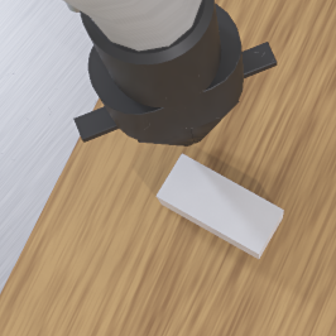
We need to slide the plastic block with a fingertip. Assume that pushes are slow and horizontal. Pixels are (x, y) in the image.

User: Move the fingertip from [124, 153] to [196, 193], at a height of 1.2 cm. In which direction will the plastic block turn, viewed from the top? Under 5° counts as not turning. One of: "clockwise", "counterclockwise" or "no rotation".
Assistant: no rotation
